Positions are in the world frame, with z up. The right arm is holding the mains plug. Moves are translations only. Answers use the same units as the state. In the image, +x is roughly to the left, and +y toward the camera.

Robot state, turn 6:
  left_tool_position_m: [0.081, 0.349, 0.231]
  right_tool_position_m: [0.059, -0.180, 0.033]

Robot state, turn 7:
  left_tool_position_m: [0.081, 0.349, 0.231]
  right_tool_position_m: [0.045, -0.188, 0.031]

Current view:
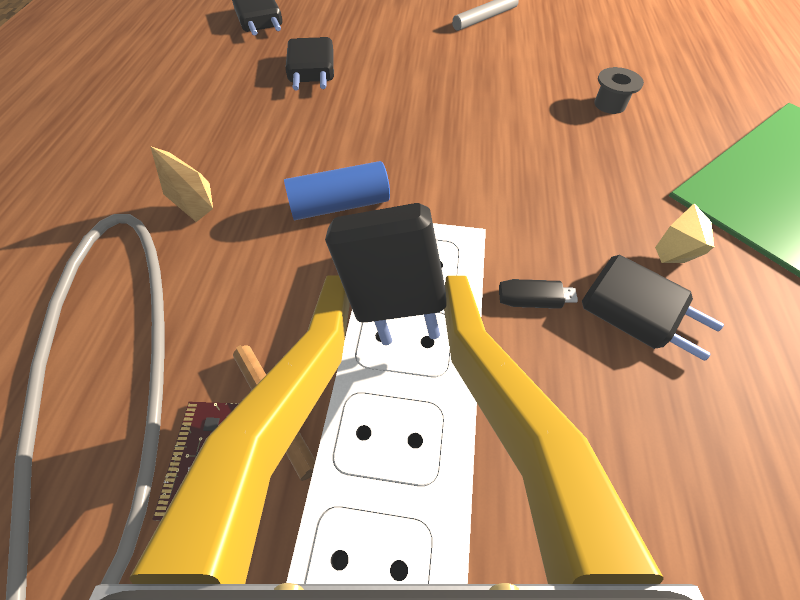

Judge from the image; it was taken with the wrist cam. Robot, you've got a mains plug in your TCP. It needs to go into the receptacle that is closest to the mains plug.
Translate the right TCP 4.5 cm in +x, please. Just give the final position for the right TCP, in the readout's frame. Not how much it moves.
[0.090, -0.188, 0.031]
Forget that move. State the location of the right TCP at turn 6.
[0.059, -0.180, 0.033]
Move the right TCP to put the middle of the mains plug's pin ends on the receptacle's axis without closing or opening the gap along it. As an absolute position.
[0.048, -0.192, 0.031]
